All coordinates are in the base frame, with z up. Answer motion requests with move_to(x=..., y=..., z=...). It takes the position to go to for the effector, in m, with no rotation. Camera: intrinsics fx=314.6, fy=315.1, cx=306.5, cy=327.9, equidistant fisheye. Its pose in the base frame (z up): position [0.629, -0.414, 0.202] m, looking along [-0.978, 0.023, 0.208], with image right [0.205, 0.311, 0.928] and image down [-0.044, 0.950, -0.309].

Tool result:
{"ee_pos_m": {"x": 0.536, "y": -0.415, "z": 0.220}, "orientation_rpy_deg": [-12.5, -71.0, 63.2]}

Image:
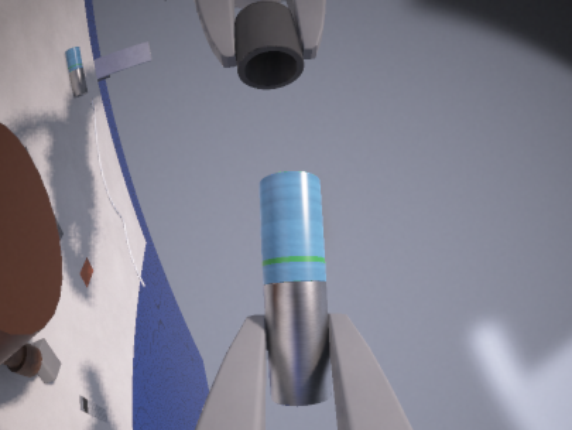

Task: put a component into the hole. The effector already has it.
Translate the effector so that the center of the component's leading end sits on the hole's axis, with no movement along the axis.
move_to(x=0.529, y=-0.415, z=0.221)

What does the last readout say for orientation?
[-12.5, -71.0, 63.2]

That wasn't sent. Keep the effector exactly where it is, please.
move_to(x=0.536, y=-0.415, z=0.220)
